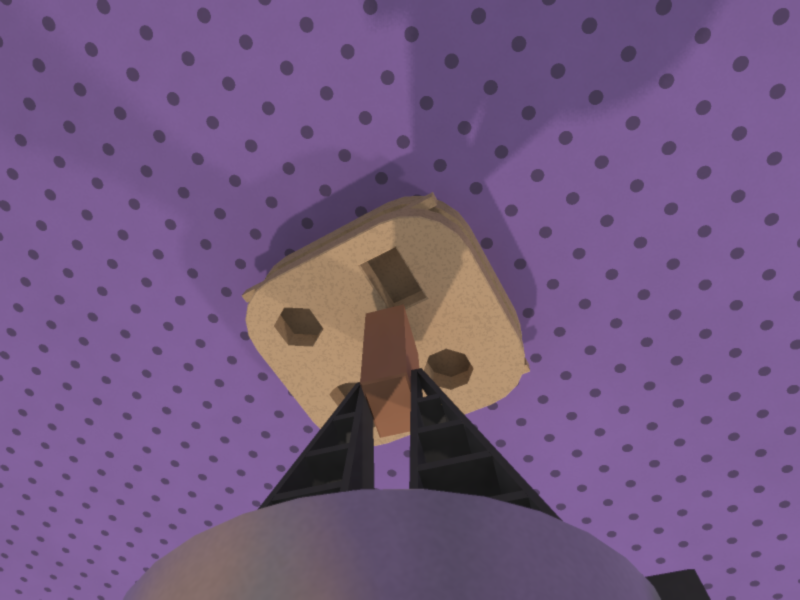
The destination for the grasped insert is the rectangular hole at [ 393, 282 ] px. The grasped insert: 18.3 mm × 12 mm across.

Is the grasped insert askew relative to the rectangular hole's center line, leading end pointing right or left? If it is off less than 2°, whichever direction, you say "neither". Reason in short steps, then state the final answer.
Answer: Leading end at [392, 333]
30 mm back along its center line: [392, 391]
If it were straight, that would be at [378, 392]
The difference has a component of 13.3 px right
At about 3.8 px/mm, that's 13.3 / 3.8 = 3.5 mm
Its back end leans asin(3.5 / 30) = 7° that way, so its leading end points left
Final answer: Left

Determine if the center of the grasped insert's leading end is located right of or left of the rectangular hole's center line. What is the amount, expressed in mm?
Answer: 3.5 mm right

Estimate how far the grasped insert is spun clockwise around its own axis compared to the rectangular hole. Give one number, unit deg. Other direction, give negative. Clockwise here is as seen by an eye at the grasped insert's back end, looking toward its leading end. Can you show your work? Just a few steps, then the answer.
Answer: Across its leading end, its midline runs from [375, 337] to [409, 329]
Matched to the rectangular hole, that would run from [377, 340] to [407, 325]
So it's rolled about 15° clockwise
Final answer: 15

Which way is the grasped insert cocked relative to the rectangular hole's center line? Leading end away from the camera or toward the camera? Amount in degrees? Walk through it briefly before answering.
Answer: If it were straight, the grasped insert would be seen about 32° from end-on
It's seen about 31° from end-on
Its back end leans 32 - 31 = 1° toward the camera, so its leading end points away from the camera
Final answer: 1° away

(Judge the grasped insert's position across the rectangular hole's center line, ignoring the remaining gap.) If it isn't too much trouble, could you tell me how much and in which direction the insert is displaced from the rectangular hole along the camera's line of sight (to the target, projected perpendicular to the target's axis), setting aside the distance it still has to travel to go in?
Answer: 15.3 mm away from the camera

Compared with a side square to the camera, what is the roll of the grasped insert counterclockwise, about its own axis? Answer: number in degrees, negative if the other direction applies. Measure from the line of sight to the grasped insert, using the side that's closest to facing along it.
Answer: 15

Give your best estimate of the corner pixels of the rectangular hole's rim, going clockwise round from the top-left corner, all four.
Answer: [359, 265], [395, 247], [426, 298], [391, 314]

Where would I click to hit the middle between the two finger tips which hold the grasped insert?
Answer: [391, 383]

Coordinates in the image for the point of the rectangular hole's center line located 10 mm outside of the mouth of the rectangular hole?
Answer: [389, 297]

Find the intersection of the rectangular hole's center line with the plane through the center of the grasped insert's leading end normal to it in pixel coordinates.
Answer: [391, 288]

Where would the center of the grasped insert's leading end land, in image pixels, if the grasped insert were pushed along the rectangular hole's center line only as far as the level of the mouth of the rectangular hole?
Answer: [393, 326]
